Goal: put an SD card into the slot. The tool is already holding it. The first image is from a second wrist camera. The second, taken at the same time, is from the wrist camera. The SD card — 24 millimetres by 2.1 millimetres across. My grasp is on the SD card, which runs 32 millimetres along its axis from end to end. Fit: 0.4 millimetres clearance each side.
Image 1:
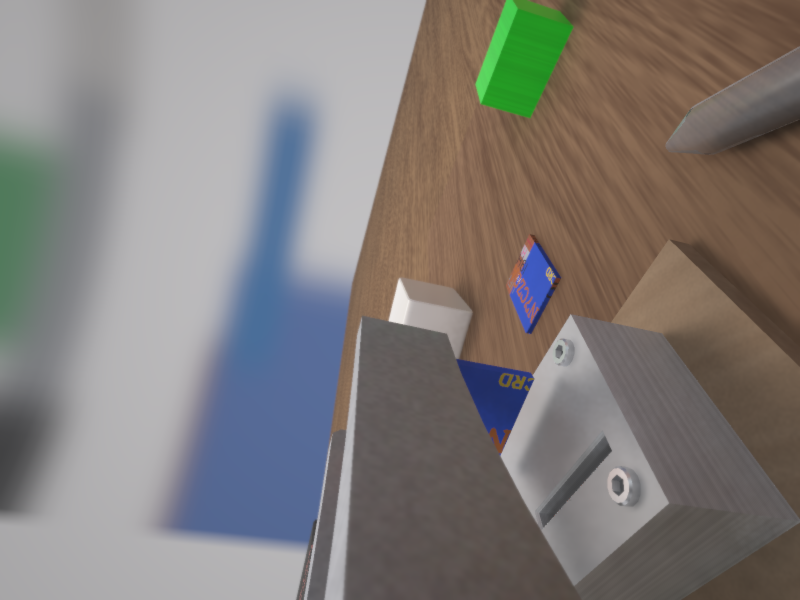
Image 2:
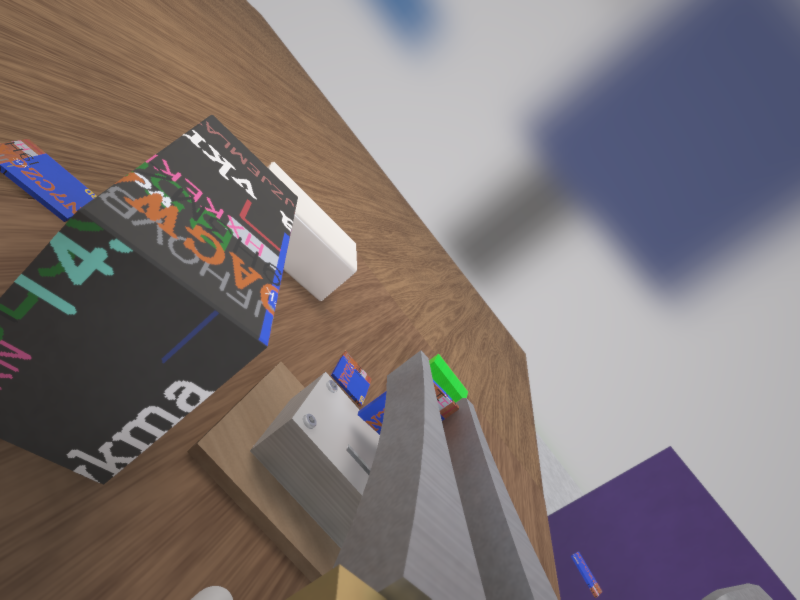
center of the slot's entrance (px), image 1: (569, 484)
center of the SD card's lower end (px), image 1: (512, 422)
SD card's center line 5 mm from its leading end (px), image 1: (490, 419)
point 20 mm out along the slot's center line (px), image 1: (461, 469)
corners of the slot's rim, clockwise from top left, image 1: (602, 434), (609, 450), (540, 527), (536, 512)
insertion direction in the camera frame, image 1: [0.97, 0.19, 0.17]
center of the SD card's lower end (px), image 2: (377, 431)
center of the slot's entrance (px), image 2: (370, 472)
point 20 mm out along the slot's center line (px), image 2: (411, 444)
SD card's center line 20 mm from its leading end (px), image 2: (416, 404)
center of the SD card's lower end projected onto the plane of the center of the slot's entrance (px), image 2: (369, 437)
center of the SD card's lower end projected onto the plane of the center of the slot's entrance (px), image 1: (532, 425)
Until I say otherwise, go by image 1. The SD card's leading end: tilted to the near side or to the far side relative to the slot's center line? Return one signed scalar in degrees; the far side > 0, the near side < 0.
0
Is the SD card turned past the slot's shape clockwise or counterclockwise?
counterclockwise
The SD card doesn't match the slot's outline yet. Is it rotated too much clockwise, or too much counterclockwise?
It's rotated too much counterclockwise.
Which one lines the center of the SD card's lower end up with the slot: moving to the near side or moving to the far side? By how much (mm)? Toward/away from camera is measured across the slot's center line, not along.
near side, 14.5 mm
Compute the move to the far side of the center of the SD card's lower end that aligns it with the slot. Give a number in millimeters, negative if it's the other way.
-14.5
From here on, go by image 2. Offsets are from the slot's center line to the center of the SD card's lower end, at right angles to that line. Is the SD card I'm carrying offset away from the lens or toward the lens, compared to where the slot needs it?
It's offset away from the lens.
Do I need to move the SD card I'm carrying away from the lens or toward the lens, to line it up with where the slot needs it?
I need to move it toward the lens.
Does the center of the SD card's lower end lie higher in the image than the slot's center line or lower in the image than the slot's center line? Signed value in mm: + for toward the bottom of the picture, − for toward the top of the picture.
-10.8
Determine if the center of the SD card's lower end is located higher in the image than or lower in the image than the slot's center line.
higher
